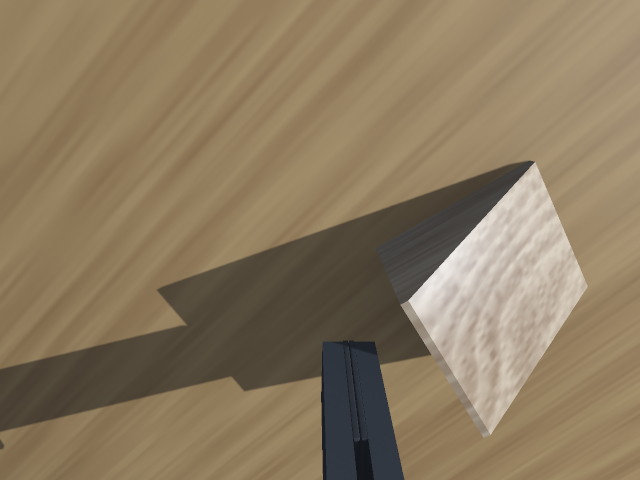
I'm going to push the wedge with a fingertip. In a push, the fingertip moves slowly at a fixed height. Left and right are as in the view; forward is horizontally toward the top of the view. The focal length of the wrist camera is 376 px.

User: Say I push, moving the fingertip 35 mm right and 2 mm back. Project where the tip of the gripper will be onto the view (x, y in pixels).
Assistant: [470, 371]

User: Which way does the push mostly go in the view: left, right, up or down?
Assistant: right

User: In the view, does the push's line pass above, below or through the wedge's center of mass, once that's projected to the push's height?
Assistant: Below it

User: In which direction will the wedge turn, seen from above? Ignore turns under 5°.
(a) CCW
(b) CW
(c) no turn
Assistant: a
